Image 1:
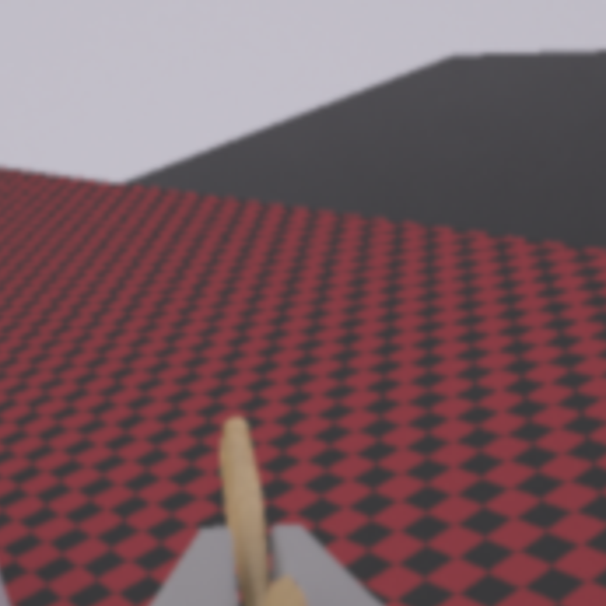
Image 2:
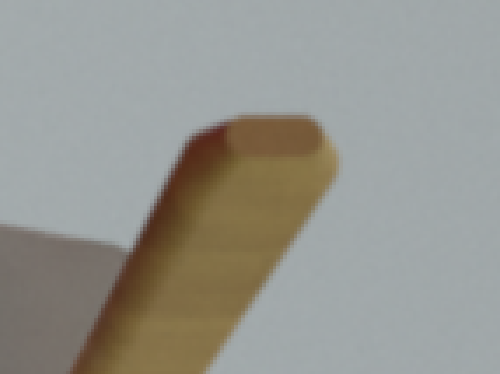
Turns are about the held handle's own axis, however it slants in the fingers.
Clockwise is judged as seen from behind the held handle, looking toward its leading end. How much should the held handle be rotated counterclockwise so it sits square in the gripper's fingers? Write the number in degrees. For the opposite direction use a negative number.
9.5
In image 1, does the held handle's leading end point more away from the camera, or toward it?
away
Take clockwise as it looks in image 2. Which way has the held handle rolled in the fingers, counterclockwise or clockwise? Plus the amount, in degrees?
counterclockwise, 9.5 degrees
